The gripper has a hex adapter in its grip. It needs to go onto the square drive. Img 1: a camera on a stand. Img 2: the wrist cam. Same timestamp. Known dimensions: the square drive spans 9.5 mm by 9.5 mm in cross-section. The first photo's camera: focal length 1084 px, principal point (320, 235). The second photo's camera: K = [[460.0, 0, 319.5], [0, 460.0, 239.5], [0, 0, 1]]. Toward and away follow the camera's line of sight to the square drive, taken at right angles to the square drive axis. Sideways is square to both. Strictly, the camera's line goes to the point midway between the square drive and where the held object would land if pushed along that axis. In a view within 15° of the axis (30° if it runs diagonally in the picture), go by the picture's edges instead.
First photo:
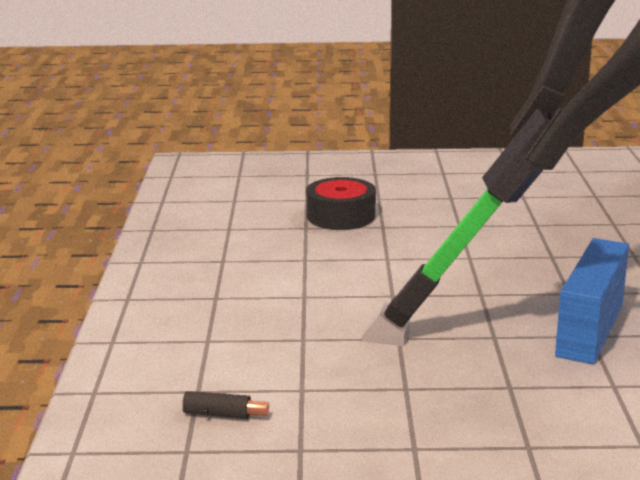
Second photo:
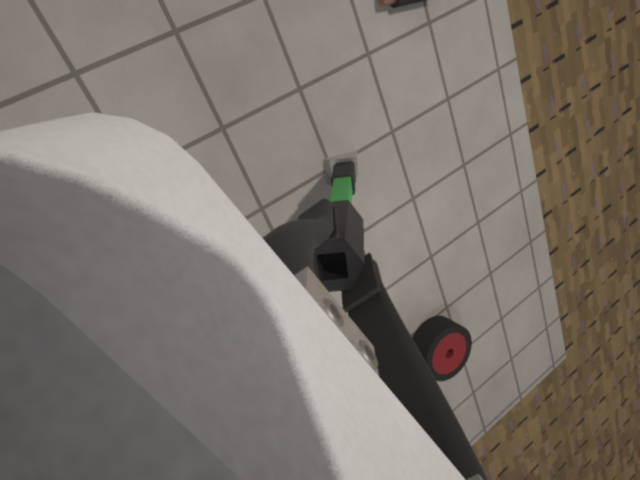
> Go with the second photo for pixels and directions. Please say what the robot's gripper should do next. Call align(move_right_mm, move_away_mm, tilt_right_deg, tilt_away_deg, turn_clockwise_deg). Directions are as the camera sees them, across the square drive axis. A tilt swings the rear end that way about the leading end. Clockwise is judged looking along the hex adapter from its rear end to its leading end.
align(0.0, 0.1, 0, 0, 0)
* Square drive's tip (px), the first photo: (495, 194)
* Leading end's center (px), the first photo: (498, 190)
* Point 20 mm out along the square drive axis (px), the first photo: (519, 164)
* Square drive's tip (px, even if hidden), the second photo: (338, 219)
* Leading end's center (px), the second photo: (338, 221)
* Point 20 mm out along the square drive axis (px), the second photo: (336, 236)
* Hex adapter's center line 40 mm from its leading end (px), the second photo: (333, 259)
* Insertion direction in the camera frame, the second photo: [0.08, -0.36, 0.93]
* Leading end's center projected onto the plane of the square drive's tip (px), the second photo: (338, 219)
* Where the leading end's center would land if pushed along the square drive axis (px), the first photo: (495, 194)
